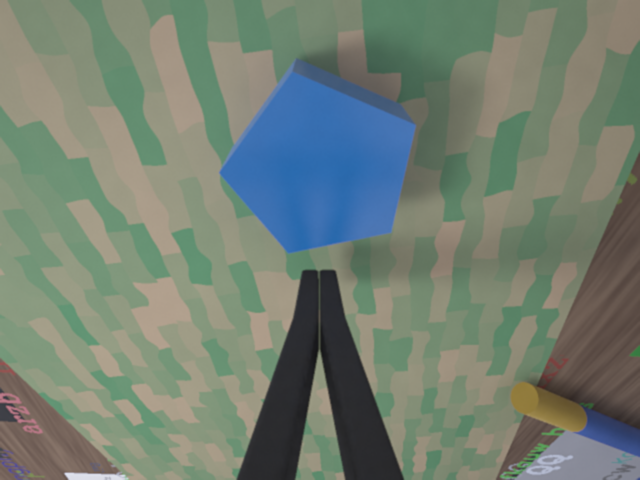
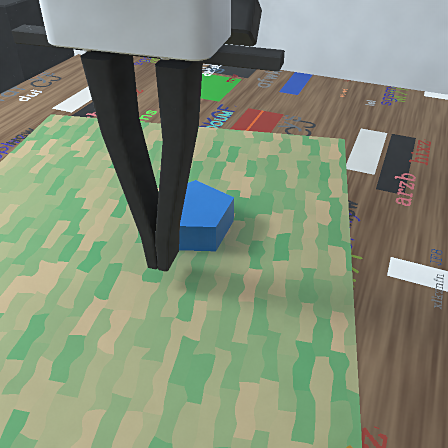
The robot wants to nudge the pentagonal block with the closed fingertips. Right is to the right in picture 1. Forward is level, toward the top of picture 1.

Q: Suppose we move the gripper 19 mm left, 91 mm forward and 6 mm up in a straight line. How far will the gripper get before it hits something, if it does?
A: About 13 mm
